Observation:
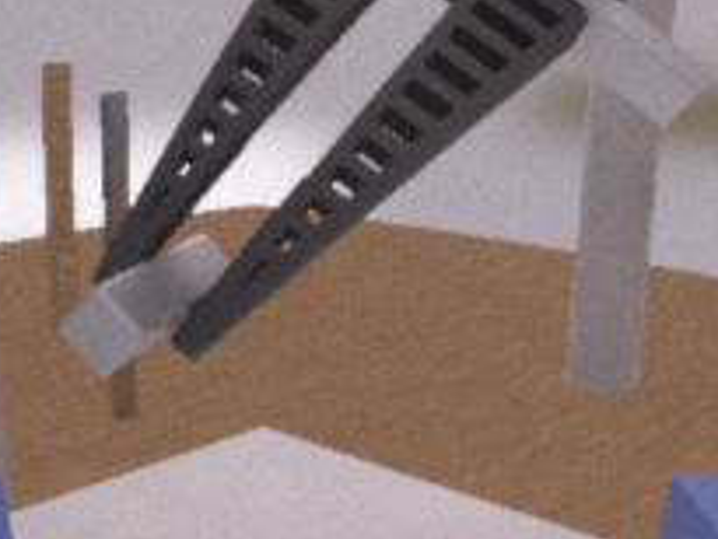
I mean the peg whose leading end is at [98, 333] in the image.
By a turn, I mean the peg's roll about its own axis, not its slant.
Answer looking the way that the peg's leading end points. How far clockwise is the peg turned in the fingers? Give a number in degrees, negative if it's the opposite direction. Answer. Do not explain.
-12
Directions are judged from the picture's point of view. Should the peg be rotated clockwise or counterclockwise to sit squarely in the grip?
Counterclockwise
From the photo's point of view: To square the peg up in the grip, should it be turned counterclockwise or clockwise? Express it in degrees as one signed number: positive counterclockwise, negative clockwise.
+12
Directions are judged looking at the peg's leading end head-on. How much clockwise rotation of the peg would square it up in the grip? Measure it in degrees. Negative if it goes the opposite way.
-12
